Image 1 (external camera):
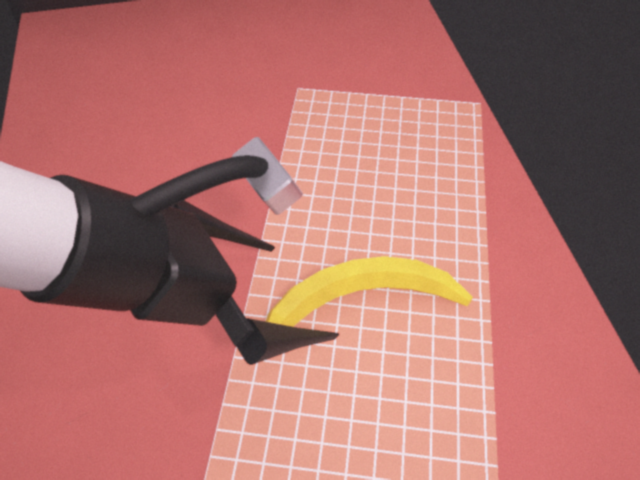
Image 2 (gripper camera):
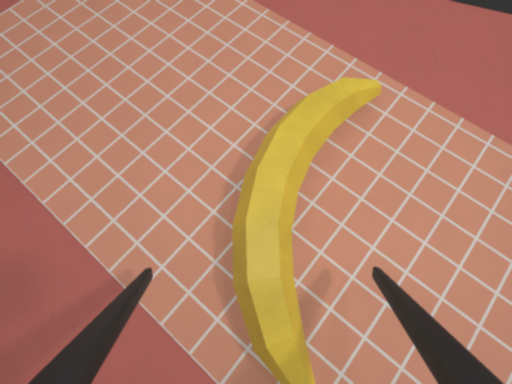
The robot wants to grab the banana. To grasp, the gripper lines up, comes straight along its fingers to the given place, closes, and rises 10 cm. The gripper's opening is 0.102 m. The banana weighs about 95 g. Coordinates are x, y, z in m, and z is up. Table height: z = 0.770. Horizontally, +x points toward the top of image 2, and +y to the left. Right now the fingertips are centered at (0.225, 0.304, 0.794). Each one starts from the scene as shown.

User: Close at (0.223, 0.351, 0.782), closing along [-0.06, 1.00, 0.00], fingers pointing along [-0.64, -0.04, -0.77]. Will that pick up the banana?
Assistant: No.

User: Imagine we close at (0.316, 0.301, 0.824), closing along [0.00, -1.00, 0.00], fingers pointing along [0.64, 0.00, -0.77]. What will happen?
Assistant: The fingers miss it, and close on air.

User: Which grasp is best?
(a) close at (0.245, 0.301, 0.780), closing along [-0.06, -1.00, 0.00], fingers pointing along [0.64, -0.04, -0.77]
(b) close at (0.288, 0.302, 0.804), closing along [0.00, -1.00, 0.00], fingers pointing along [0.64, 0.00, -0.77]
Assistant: (a)

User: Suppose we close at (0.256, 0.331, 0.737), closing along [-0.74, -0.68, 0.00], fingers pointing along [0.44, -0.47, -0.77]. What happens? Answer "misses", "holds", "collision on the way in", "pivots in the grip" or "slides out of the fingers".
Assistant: collision on the way in

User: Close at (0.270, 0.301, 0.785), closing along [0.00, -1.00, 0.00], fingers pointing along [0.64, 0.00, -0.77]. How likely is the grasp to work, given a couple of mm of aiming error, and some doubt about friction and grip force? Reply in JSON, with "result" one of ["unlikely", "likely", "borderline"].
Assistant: {"result": "borderline"}

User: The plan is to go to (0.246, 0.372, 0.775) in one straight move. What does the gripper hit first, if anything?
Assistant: The banana
